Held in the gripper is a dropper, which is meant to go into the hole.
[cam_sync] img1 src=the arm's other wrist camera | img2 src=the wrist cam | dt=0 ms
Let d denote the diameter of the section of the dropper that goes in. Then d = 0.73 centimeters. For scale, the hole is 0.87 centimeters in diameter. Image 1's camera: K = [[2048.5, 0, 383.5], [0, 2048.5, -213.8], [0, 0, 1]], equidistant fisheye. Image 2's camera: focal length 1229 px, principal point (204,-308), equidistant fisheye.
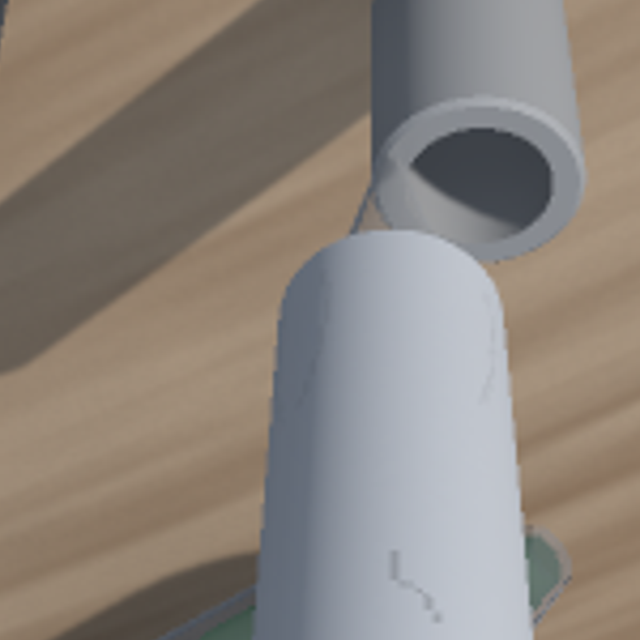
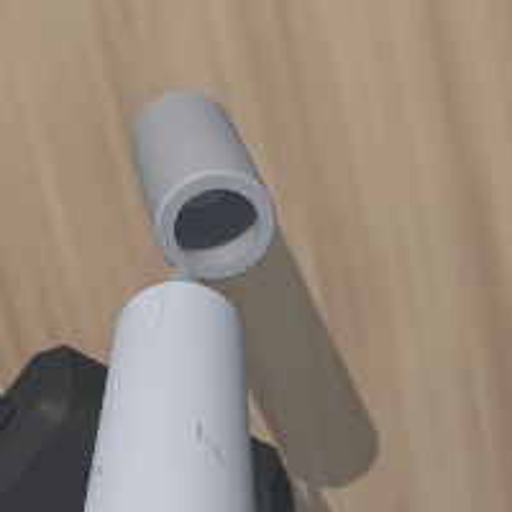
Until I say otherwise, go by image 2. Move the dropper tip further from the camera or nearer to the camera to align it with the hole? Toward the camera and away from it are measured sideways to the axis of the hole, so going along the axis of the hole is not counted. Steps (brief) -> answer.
Image 2: tip at (183,268), hole at (217,227)
Image 1: tip at (390,166), hole at (479,187)
Let g be the gap along the axis, d the offset away from image 2's camera, and s the offset to the right in image 2
s ≈ -4.5 mm
In image 2 it looks 2.7 mm out along the axis: 0.43 g + 0.9 d + 0.04 s = 2.7
In image 1 it looks -1.5 mm out along the axis: 0.63 g + 0.42 d + 0.66 s = -1.5
Solving: g = 0.3 mm, d = 3.1 mm
=> Nearer
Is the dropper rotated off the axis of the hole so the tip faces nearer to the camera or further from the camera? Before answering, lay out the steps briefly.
Tip at (183,268)
30 mm back along its center line: (175,410)
If it were straight, that would be at (233,424)
The difference has a component of 28.5 px nearer to the camera
At about 10.1 px/mm, that's 28.5 / 10.1 = 2.8 mm
Its back end leans asin(2.8 / 30) = 5° that way, so its tip points further from the camera
=> Further
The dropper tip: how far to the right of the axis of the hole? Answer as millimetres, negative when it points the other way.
-4.5
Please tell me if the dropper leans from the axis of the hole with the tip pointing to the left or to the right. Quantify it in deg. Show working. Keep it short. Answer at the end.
Tip at (183,268)
30 mm back along its center line: (175,410)
If it were straight, that would be at (233,424)
The difference has a component of 48.7 px to the left
At about 12.71 px/mm, that's 48.7 / 12.71 = 3.8 mm
Its back end leans asin(3.8 / 30) = 7° that way, so its tip points to the right
=> Right, 7 deg
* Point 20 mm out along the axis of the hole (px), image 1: (494,431)
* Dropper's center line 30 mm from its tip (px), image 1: (391,487)
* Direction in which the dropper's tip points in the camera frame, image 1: [0.00, -0.32, 0.95]
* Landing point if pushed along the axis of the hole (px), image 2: (183,266)
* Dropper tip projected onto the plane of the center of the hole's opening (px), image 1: (390,163)
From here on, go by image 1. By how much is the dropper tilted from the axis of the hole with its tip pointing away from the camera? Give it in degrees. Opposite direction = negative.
9
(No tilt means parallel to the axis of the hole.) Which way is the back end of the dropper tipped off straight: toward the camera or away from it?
The back end is tipped toward the camera.
